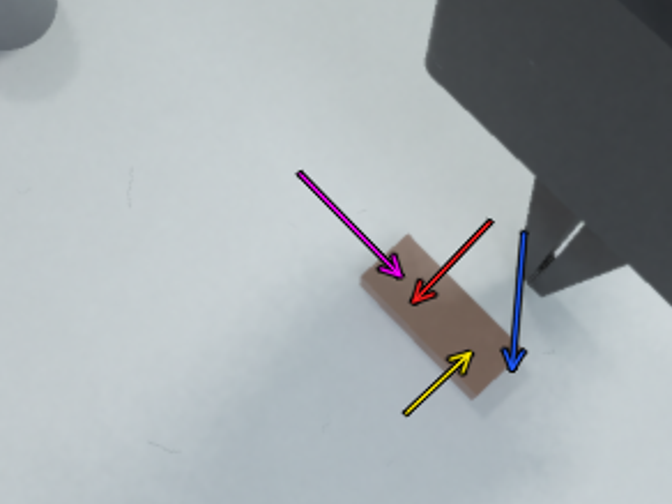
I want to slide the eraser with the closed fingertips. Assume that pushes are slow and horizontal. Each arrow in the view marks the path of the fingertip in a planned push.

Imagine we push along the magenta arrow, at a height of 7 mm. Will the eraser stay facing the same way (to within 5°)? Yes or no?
Yes
